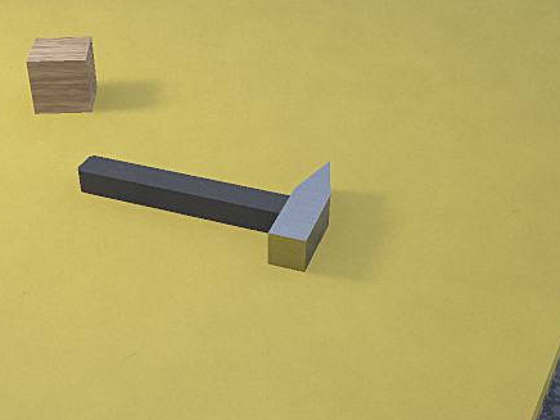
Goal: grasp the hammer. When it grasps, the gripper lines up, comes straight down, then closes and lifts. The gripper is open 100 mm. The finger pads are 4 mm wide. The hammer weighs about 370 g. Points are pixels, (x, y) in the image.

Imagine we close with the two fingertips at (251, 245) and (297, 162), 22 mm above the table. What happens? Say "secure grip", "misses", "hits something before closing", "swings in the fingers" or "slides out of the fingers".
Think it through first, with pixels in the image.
Way in: clear.
Between the pads: nothing. They close 4 mm short of it.
Answer: misses
